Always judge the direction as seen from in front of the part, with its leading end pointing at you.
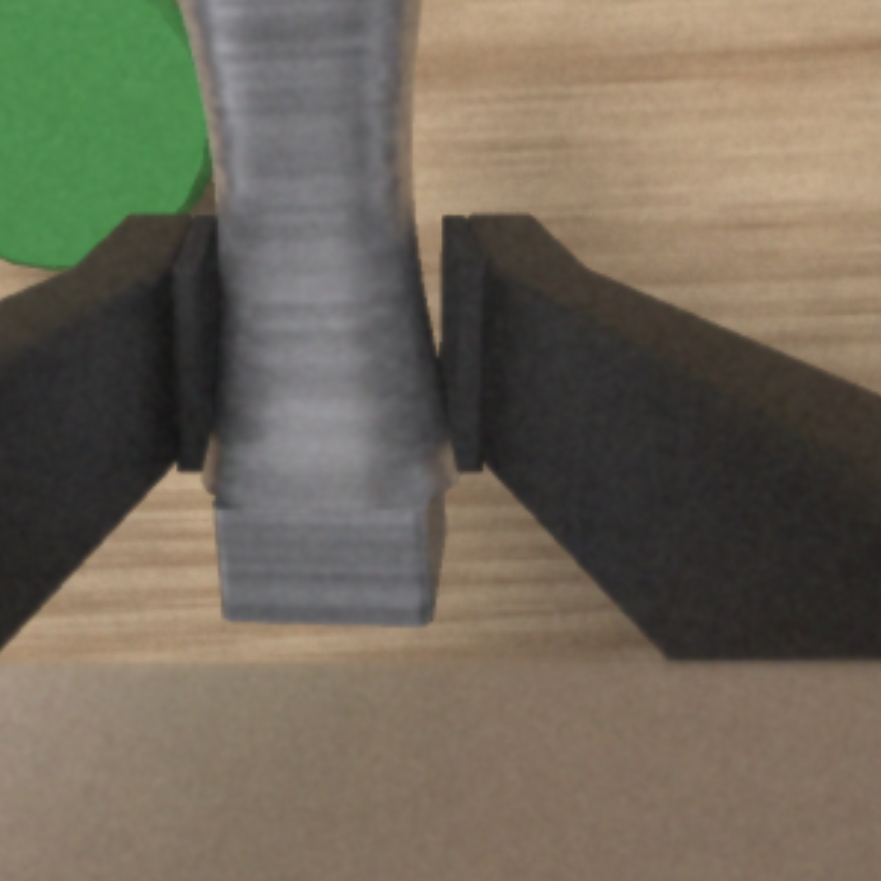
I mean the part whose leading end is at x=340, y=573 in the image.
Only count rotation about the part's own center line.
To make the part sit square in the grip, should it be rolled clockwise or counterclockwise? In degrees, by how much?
9° clockwise
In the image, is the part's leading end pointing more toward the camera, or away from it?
away
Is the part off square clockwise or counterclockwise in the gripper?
counterclockwise
